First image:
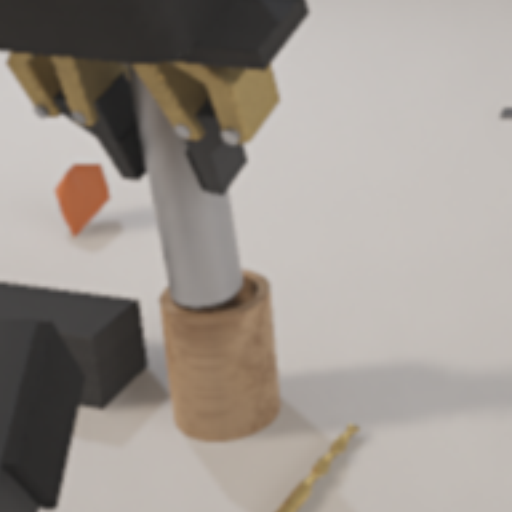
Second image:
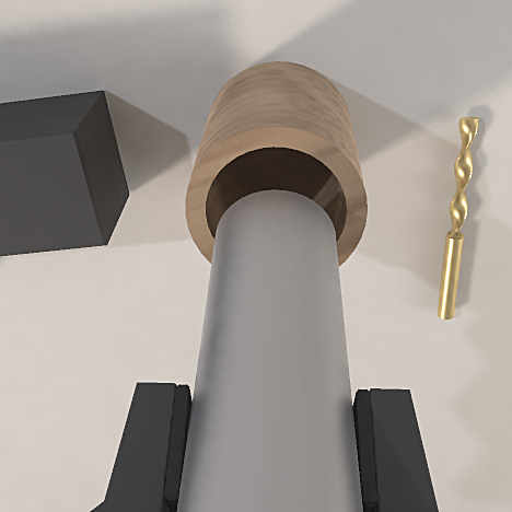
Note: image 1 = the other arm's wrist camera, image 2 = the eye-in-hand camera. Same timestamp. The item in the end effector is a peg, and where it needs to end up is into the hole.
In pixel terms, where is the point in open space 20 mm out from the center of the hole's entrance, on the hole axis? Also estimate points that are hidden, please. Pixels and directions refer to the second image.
(273, 267)
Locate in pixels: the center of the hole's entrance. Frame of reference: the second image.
(275, 212)
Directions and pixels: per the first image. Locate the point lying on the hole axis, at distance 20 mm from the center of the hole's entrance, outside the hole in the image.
(209, 233)
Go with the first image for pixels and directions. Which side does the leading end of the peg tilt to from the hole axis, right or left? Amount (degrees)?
3.1 degrees right
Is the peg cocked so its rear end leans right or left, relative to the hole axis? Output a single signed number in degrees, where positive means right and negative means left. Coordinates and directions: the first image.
-3.1
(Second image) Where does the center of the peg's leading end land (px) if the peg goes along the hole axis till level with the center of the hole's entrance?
(275, 229)
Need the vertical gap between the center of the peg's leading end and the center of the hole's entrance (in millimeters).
2.1
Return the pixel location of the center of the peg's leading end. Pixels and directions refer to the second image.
(275, 235)
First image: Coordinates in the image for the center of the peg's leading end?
(207, 291)
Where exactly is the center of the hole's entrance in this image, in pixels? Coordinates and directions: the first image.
(215, 292)
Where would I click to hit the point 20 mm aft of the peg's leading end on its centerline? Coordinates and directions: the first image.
(197, 234)
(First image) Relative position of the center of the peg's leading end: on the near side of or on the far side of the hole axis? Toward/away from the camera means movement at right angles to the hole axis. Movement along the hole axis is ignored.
near side
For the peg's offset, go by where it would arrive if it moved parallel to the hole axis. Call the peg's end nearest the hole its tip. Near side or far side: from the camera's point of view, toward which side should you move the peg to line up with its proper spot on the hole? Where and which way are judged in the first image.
Far side
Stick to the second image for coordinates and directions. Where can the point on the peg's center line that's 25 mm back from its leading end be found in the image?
(273, 323)
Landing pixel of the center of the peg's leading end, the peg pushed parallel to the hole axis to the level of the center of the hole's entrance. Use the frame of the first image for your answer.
(208, 297)
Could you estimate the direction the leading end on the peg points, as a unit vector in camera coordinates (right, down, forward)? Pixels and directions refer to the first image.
[0.09, 0.93, 0.36]
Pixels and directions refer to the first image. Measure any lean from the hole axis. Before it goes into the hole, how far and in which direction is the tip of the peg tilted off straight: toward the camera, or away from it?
4.6° away from the camera
